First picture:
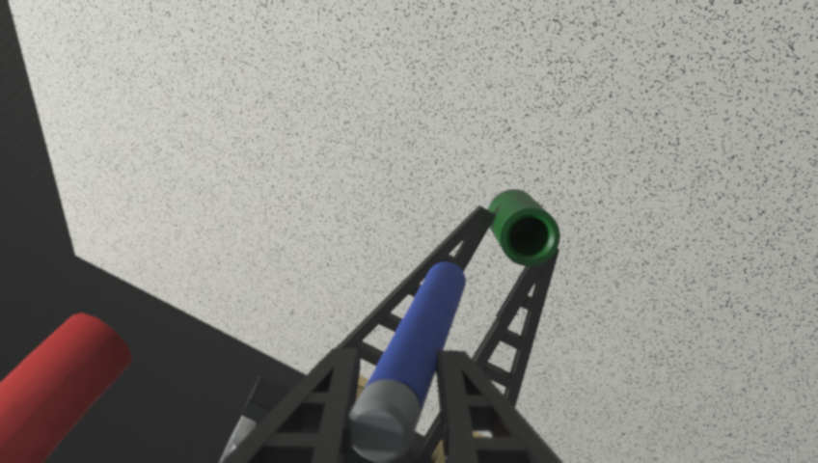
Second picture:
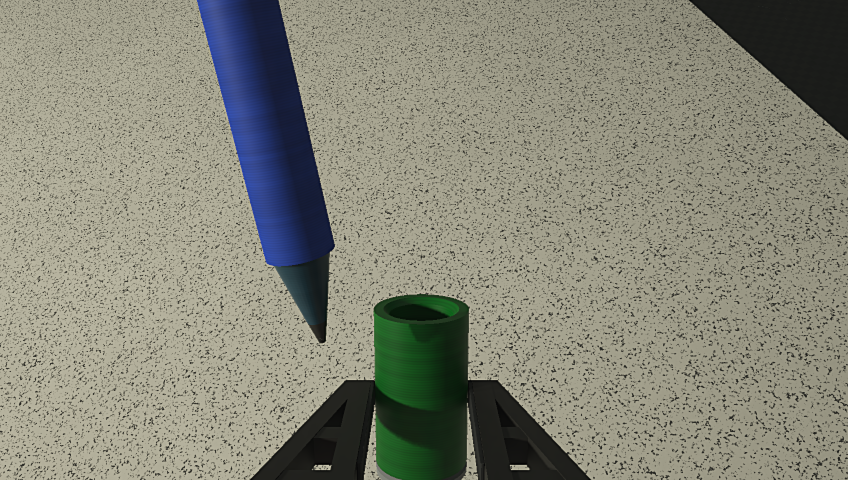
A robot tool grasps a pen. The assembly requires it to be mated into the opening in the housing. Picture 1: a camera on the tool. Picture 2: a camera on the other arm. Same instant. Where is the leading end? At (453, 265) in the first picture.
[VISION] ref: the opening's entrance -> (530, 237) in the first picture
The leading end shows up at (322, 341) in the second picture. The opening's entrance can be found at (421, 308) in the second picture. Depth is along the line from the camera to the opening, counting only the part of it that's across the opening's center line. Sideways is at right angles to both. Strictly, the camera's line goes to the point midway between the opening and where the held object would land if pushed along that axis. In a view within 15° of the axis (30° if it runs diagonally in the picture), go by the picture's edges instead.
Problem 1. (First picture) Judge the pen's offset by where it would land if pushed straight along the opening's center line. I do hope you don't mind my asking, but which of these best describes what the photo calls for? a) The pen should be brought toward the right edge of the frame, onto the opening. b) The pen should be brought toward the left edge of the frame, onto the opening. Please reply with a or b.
a
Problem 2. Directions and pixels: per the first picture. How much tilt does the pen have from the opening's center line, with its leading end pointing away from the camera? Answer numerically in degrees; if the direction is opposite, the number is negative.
6
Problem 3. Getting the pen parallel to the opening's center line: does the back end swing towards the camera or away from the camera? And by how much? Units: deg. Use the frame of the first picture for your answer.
6° away
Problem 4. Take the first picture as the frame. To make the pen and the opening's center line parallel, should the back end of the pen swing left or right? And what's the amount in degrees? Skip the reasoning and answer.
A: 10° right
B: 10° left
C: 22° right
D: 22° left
A
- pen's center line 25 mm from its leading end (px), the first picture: (440, 294)
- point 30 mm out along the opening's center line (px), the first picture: (555, 269)
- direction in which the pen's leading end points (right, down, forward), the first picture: [0.18, -0.22, 0.96]
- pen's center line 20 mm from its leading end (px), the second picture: (290, 213)
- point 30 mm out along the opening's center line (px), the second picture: (421, 130)
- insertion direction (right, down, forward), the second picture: [0.00, 0.98, 0.22]
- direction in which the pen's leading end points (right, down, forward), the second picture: [0.18, 0.94, 0.31]
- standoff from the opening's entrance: 0.2 mm
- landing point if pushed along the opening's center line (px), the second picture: (322, 343)
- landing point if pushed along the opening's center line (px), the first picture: (453, 265)
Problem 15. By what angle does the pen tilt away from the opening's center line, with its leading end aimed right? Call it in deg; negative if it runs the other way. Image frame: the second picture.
11
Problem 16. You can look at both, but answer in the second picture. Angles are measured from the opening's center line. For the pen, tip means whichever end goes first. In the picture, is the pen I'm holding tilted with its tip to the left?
No
